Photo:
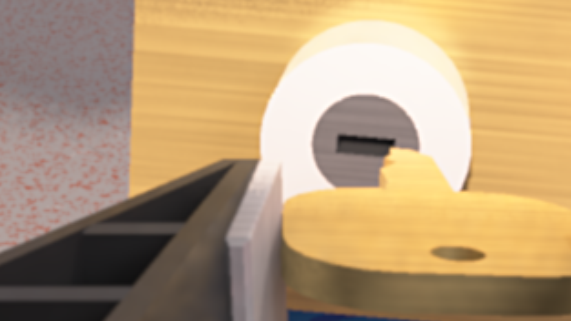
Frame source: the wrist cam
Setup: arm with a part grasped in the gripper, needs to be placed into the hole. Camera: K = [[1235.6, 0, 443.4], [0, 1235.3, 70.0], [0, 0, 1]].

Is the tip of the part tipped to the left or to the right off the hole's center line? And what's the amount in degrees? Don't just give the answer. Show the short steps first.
Tip at (398, 157)
30 mm back along its center line: (437, 236)
If it were straight, that would be at (384, 279)
The difference has a component of 45.7 px to the right
At about 12.81 px/mm, that's 45.7 / 12.81 = 3.6 mm
Its rear end leans asin(3.6 / 30) = 7° that way, so its tip points to the left
Answer: Left, 7 degrees
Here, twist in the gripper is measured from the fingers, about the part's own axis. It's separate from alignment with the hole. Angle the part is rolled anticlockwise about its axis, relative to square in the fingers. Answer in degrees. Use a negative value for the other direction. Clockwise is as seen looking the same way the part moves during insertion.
-4
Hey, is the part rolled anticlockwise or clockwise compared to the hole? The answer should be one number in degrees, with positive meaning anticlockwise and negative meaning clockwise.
1
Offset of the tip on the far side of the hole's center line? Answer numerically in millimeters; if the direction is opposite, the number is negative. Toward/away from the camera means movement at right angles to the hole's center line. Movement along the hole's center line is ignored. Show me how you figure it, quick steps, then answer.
Tip at (398, 157), hole at (365, 145)
Gap along the axis ≈ 10.3 mm
Pushed straight in, it lands at (401, 128)
Its miss has a component of 23.0 px nearer to the camera
Scale that way ≈ 8.68 px/mm
Offset = 23.0 / 8.68 = 2.6 mm
Answer: -2.6
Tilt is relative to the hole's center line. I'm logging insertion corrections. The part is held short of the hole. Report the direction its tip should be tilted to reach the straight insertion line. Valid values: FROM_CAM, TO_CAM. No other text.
TO_CAM
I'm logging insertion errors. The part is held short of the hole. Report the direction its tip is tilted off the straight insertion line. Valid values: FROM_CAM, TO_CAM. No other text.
FROM_CAM
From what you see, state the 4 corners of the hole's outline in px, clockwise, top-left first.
(337, 133), (395, 138), (394, 158), (335, 152)
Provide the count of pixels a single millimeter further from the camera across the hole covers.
8.6
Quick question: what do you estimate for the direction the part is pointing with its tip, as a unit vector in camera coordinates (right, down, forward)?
[-0.14, -0.13, 0.98]
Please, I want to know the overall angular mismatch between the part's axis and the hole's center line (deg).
10 degrees
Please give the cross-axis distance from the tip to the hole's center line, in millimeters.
4.5 mm
